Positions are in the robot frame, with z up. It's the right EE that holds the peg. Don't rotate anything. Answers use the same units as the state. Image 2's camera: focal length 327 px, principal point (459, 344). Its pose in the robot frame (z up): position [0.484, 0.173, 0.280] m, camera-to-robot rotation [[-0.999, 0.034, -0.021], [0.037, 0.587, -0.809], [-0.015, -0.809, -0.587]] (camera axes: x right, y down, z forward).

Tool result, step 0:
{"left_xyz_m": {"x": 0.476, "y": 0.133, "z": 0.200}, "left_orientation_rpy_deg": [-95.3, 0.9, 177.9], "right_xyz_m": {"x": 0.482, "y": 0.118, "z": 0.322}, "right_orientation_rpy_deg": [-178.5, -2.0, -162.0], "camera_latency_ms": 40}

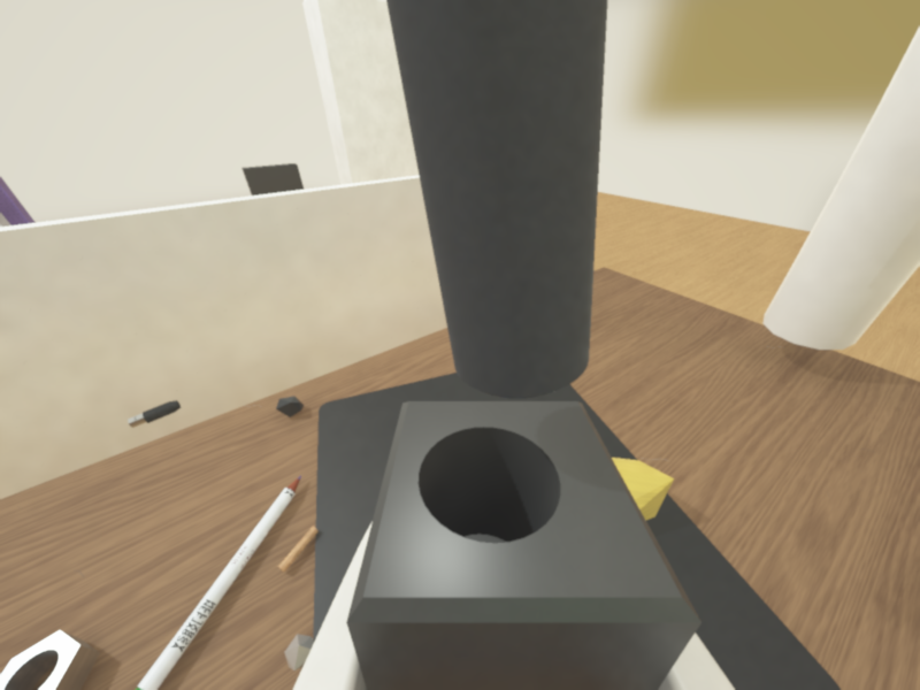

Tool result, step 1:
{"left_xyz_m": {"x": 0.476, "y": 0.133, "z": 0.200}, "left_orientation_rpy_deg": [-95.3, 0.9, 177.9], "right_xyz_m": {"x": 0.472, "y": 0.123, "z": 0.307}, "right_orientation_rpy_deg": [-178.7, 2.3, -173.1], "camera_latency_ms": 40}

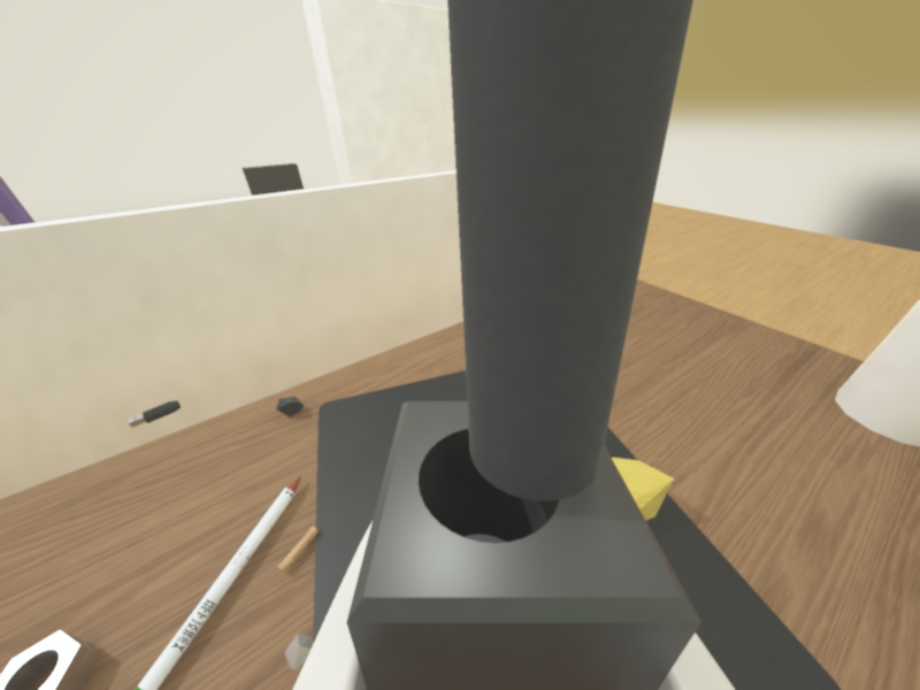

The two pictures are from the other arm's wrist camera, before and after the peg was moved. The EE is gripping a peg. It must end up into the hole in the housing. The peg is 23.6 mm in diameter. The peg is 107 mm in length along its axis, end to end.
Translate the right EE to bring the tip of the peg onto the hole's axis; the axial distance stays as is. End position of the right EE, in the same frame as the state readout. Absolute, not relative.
{"x": 0.481, "y": 0.126, "z": 0.308}
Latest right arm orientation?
[-178.7, 2.3, -173.1]
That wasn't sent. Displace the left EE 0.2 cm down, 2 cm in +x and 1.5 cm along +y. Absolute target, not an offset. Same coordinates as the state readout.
{"x": 0.496, "y": 0.148, "z": 0.198}
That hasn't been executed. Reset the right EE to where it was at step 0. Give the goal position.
{"x": 0.482, "y": 0.118, "z": 0.322}
